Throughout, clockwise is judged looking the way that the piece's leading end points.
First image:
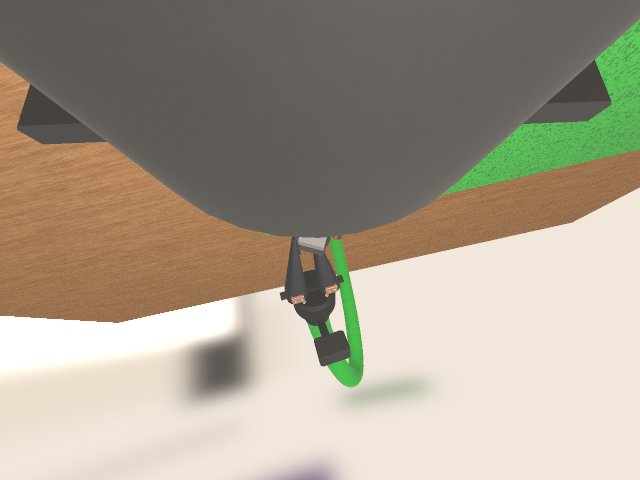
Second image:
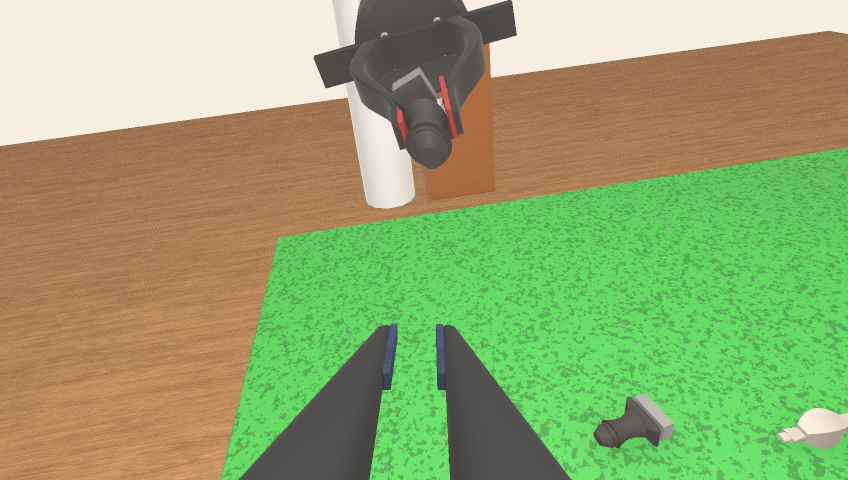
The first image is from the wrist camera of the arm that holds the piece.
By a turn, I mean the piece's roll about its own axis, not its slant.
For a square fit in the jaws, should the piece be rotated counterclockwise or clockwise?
Counterclockwise
